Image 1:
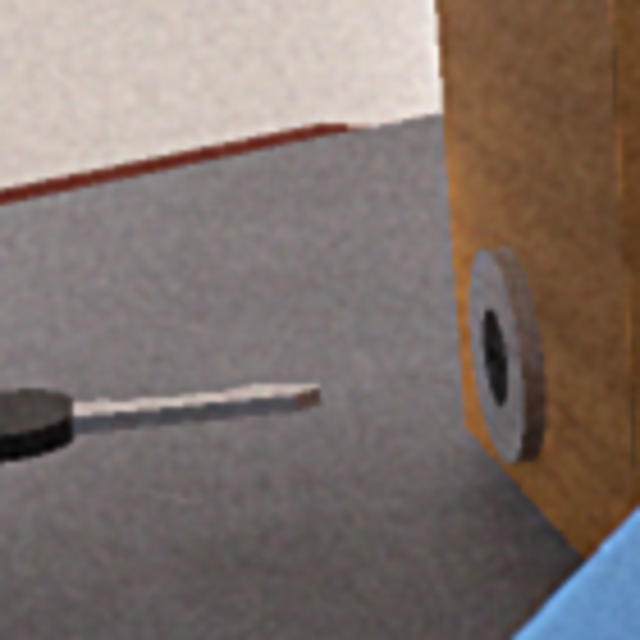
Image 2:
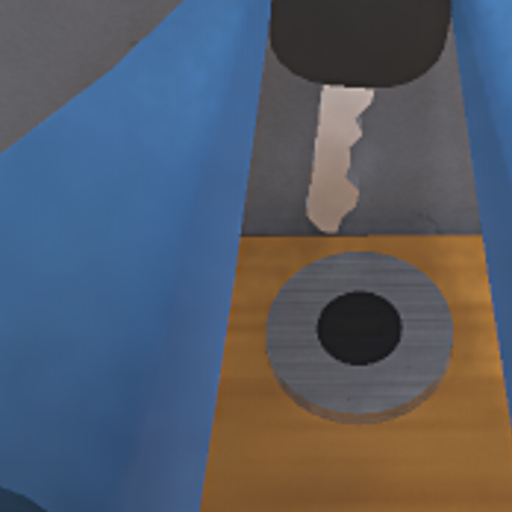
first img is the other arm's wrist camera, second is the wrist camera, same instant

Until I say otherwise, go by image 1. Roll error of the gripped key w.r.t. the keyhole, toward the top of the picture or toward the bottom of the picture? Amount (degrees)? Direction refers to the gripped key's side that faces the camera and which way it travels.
0°

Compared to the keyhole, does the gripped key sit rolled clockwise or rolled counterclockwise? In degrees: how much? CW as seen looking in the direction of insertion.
0°

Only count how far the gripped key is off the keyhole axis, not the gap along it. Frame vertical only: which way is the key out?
Toward the bottom

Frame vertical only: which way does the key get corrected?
Toward the top

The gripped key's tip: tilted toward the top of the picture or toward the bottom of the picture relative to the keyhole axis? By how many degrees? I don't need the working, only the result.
down, 1°

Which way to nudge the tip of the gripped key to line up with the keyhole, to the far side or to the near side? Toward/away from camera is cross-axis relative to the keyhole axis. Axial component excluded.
far side

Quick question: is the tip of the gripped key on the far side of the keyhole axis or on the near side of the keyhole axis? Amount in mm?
near side, 3.6 mm

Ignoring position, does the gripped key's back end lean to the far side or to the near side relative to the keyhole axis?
far side

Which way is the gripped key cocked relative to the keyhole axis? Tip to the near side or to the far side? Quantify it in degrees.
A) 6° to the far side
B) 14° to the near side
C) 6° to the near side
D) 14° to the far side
C
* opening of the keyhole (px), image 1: (495, 357)
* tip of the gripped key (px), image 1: (320, 393)
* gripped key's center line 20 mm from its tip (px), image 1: (144, 411)
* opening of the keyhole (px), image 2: (359, 327)
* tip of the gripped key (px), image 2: (329, 225)
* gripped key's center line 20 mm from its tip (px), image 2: (344, 122)
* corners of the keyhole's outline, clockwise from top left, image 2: (336, 320), (382, 320), (382, 334), (336, 335)
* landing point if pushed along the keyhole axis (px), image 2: (331, 322)
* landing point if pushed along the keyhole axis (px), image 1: (503, 371)

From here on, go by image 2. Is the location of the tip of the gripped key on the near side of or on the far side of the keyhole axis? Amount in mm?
far side, 1.0 mm
